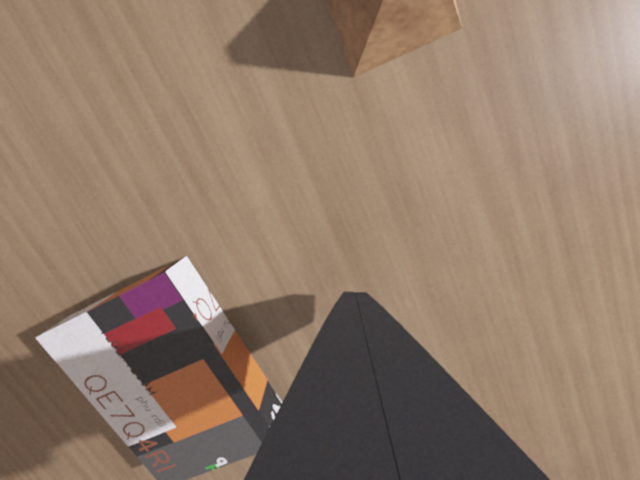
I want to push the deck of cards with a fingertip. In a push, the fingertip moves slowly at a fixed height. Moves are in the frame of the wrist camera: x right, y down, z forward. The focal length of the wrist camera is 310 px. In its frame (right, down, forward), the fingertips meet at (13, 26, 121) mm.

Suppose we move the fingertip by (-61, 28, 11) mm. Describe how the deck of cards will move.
It slides along with almost no turn.
